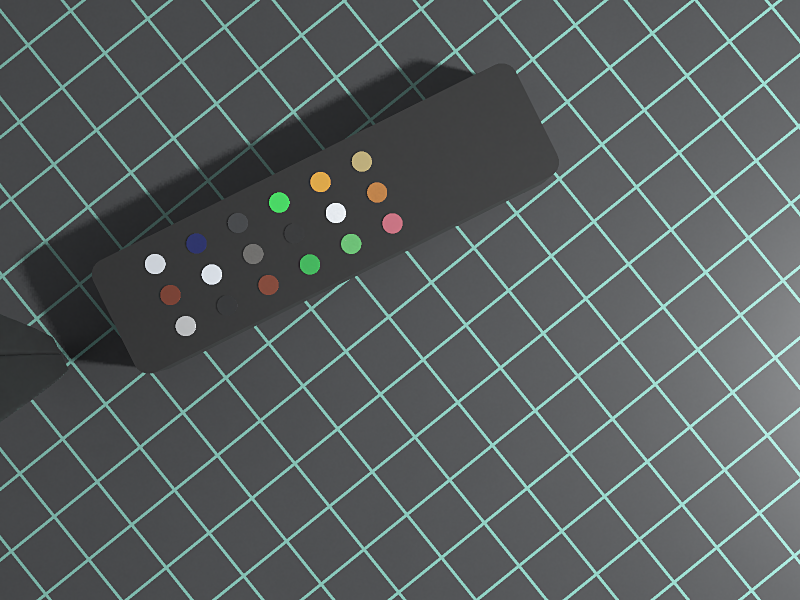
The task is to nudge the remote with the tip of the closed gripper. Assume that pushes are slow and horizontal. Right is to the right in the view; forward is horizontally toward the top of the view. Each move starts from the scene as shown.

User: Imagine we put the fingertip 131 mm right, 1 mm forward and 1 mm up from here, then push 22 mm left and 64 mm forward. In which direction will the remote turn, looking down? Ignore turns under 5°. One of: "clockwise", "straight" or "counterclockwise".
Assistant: counterclockwise

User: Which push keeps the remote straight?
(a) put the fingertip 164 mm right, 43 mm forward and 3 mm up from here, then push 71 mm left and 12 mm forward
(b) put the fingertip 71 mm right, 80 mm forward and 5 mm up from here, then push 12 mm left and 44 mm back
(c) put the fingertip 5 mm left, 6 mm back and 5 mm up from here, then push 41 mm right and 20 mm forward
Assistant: (c)

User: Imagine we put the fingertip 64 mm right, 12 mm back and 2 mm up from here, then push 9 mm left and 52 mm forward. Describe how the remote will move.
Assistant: It slides, and turns clockwise by about 25° (seen from above).

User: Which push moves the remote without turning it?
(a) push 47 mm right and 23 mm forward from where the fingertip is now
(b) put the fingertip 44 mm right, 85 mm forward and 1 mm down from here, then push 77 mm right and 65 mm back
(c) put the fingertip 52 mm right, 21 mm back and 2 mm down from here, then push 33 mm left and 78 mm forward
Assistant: (a)

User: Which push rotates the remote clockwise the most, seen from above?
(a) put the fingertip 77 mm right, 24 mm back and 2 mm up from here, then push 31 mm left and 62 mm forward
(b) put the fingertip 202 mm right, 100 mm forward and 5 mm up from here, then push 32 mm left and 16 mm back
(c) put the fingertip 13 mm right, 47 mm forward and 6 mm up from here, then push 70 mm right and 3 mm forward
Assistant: (a)

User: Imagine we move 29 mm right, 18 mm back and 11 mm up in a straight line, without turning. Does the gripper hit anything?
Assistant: No

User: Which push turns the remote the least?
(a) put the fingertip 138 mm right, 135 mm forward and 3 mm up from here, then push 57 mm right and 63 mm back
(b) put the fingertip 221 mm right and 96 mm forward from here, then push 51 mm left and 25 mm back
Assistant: (b)

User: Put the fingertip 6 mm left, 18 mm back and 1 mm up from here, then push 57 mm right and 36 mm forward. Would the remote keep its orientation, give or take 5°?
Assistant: Yes

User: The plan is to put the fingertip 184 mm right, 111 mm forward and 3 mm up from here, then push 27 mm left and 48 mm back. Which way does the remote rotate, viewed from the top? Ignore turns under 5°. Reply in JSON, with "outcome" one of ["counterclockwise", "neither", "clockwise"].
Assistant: {"outcome": "clockwise"}
